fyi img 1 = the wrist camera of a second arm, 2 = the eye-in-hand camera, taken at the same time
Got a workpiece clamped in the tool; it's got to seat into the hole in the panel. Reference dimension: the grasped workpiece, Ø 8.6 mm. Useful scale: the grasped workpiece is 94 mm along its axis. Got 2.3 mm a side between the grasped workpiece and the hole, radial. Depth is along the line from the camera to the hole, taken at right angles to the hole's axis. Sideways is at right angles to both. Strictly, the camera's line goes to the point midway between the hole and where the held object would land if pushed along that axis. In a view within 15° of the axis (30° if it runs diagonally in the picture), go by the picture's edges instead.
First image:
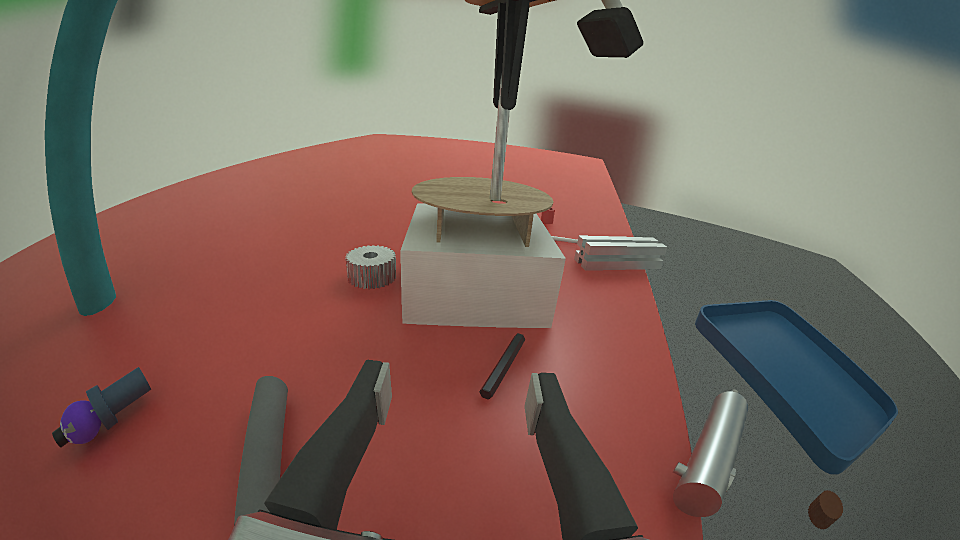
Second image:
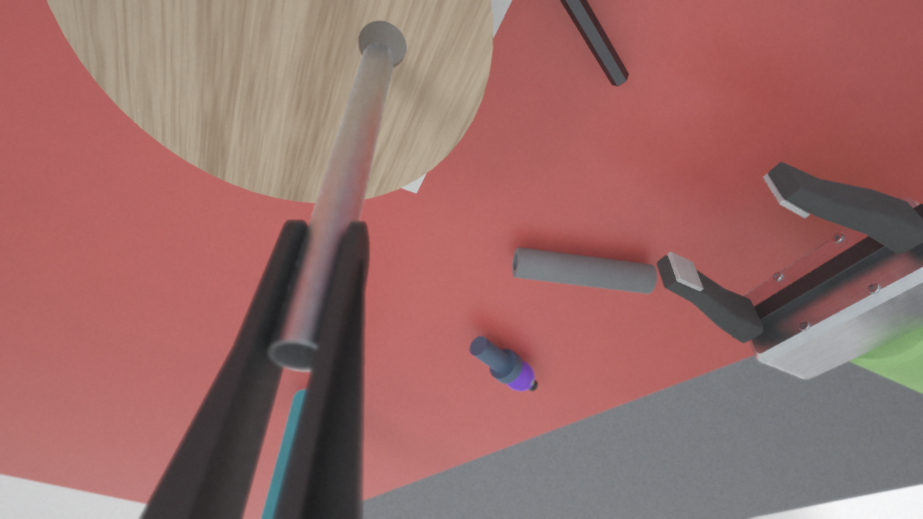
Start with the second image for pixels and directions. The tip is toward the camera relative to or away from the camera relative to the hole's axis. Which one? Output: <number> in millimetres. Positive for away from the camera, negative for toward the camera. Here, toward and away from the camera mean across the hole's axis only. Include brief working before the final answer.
The second image: tip at (378, 58), hole at (382, 45)
The first image: tip at (495, 199), hole at (499, 201)
Let g be the gap along the axis, d the offset away from the second image's camera, and s the offset to the right in the second image
s ≈ -0.1 mm
In the second image it looks 3.5 mm out along the axis: 0.43 g + 0.9 d = 3.5
In the first image it looks 1.2 mm out along the axis: 0.97 g - 0.05 d - 0.26 s = 1.2
Solving: g = 1.4 mm, d = 3.2 mm
Answer: +3.2
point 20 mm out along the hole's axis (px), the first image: (501, 175)
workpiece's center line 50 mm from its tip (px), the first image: (501, 133)
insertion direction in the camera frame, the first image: [-0.08, 0.89, 0.44]
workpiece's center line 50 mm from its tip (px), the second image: (348, 169)
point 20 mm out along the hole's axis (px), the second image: (372, 81)
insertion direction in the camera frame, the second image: [0.01, -0.74, 0.67]
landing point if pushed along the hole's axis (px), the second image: (379, 56)
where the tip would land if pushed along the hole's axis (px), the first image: (494, 200)

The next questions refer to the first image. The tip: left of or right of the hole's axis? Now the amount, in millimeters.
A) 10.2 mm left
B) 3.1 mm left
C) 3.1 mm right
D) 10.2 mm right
B
